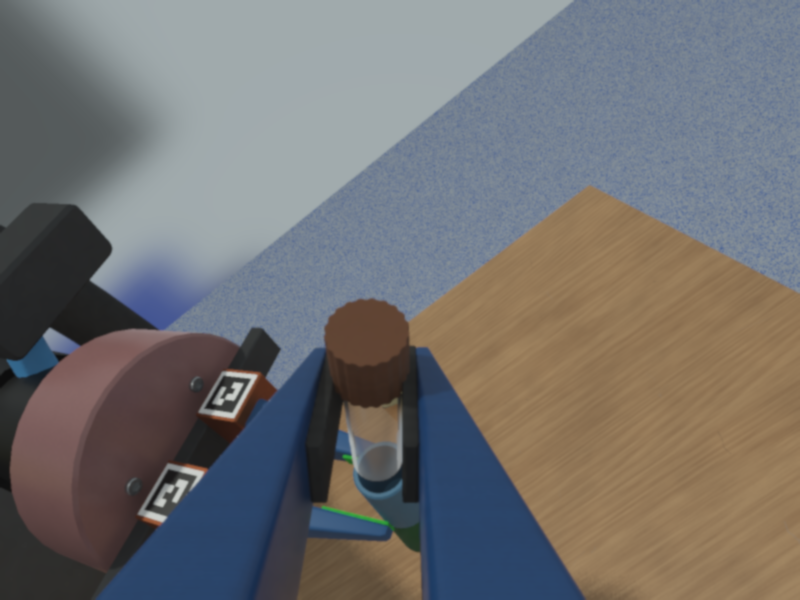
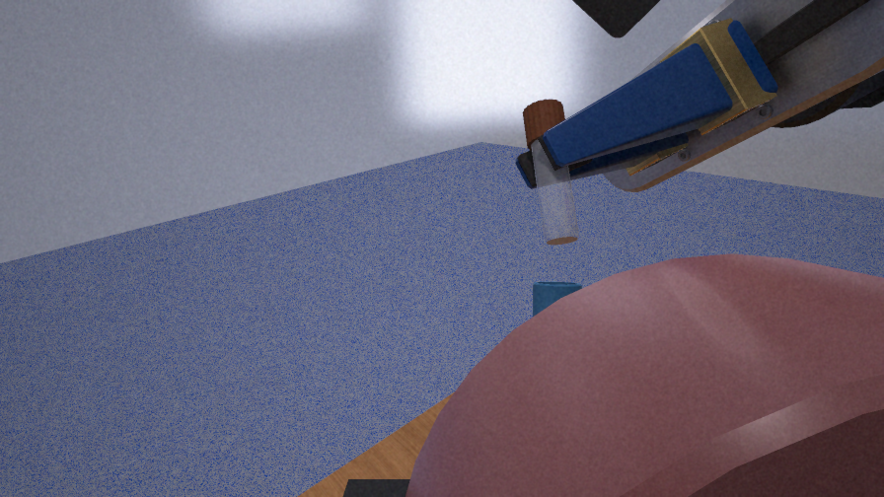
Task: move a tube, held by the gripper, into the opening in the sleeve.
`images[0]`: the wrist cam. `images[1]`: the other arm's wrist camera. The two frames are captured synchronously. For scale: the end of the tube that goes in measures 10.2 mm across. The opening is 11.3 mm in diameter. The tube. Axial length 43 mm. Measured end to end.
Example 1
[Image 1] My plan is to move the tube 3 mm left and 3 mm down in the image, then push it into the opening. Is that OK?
No. That move goes the wrong way. Swing the tube's rear end 15 deg left, pivoting on its tip. Shift the tube 3 mm left and 3 mm up in the image. Then push it straight in.
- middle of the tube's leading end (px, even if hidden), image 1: (377, 459)
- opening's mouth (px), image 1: (381, 468)
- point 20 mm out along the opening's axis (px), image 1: (352, 429)
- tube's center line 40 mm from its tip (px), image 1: (367, 344)
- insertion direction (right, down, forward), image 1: [0.26, 0.62, 0.74]
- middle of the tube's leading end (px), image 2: (562, 240)
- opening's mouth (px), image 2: (557, 283)
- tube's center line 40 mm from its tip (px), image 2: (544, 119)
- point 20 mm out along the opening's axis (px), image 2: (558, 213)
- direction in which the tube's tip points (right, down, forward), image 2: [0.08, 0.97, -0.24]
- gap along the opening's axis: 12 mm
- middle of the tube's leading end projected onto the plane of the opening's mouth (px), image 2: (561, 282)
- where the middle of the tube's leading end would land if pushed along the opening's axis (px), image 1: (393, 482)

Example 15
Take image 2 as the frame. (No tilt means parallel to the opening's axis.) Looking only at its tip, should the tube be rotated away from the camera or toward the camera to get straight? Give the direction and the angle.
Away from the camera, 12°

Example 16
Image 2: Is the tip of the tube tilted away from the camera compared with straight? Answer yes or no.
no

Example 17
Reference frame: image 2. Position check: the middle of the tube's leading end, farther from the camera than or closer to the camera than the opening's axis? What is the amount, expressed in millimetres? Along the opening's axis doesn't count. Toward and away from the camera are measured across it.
farther, 4 mm

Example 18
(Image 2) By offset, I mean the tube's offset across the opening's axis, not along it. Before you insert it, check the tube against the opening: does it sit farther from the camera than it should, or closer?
Farther
